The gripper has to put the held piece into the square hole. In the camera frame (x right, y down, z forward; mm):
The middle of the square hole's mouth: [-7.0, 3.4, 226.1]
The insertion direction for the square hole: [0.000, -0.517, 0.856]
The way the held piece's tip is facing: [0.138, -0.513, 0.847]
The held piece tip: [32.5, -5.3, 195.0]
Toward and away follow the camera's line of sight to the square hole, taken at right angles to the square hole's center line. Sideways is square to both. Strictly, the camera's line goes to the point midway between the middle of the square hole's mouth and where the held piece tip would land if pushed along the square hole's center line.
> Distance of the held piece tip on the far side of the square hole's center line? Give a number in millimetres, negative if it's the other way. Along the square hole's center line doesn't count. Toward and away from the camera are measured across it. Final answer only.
-18.7

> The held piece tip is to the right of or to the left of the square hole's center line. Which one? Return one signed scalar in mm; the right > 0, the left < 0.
41.9

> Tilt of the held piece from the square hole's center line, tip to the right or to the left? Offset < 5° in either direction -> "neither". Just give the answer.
right
